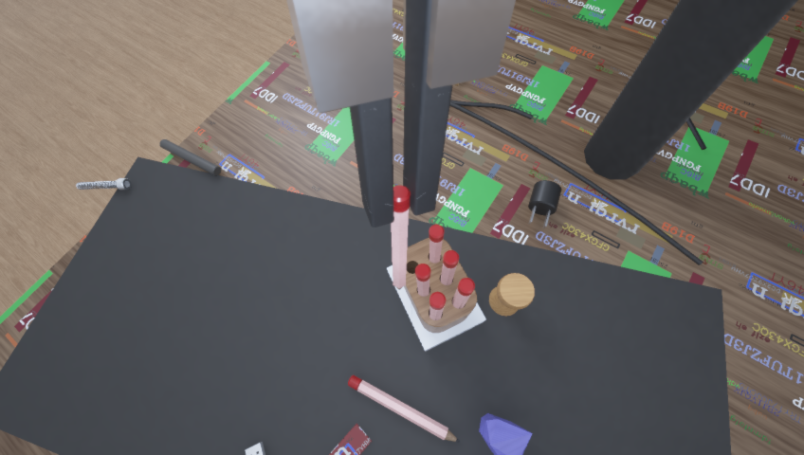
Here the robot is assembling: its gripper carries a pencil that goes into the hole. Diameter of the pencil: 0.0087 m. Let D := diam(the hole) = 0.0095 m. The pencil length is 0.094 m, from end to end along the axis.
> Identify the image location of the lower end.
[399, 289]

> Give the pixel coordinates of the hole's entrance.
[412, 267]

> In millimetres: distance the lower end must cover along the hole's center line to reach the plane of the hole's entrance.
Hard to tell from this far: probably 7 to 33 mm. A closer look would help.

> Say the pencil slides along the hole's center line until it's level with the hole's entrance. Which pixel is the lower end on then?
[401, 295]

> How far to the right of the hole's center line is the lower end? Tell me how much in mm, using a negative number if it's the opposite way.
-7.8

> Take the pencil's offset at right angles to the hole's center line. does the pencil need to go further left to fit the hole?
no

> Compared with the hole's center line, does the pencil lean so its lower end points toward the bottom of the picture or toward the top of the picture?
Down

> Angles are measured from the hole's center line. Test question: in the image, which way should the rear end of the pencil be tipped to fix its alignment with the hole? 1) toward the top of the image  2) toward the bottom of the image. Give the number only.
2

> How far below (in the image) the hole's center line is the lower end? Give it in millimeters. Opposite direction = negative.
19.8

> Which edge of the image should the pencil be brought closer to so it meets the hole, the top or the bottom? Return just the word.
top

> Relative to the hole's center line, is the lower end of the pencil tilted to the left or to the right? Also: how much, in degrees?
Left, 4 degrees

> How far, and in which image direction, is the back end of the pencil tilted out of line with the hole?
4° to the right

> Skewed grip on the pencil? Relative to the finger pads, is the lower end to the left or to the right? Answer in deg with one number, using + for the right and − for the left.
0

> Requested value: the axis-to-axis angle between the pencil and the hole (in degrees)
13 degrees
